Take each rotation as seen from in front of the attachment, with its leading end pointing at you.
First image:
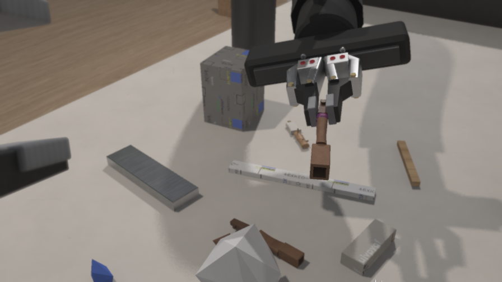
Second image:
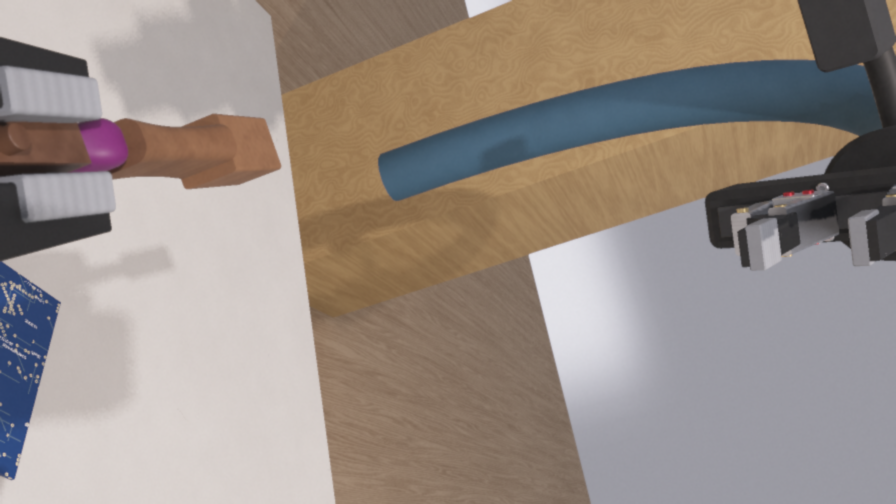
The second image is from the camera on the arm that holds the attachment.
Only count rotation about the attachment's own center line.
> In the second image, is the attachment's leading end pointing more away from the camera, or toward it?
away

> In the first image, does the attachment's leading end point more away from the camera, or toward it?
toward

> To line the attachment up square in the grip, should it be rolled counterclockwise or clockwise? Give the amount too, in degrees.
counterclockwise, 13.1°
